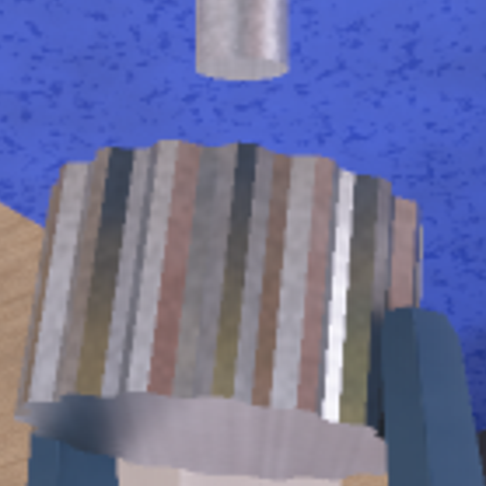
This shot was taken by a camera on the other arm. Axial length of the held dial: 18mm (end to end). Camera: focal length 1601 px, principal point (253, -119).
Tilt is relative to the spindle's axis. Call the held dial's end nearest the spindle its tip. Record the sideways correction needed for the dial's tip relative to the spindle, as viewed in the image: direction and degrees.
Left, 5°

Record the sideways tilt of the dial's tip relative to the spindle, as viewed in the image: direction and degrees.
Right, 5°

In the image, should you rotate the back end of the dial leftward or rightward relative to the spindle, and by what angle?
Rightward, 5°

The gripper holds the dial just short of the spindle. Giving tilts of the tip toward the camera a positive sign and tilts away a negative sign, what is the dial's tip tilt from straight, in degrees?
-9°

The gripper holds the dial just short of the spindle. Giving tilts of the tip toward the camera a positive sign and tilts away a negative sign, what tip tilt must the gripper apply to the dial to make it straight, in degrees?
+9°

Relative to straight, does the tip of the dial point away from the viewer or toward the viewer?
away
